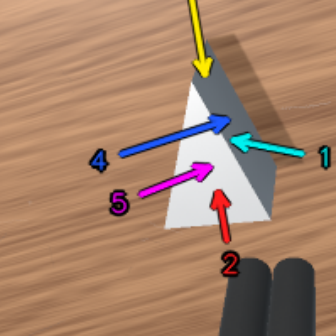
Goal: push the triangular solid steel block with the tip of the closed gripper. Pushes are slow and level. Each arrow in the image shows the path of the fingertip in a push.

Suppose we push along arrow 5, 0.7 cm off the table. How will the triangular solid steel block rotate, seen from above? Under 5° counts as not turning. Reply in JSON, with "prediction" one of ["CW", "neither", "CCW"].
{"prediction": "CCW"}
